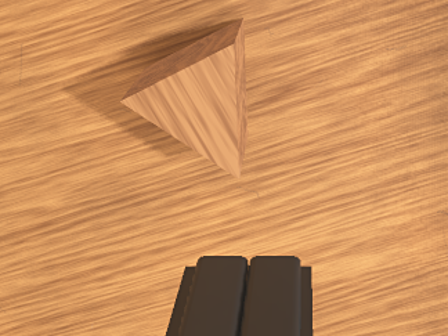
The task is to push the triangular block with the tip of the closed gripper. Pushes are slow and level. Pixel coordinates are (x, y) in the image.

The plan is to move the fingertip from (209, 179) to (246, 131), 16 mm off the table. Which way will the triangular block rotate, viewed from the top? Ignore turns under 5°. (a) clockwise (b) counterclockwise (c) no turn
b

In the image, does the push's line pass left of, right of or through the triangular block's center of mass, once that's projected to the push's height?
Right of it

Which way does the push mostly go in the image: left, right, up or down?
up
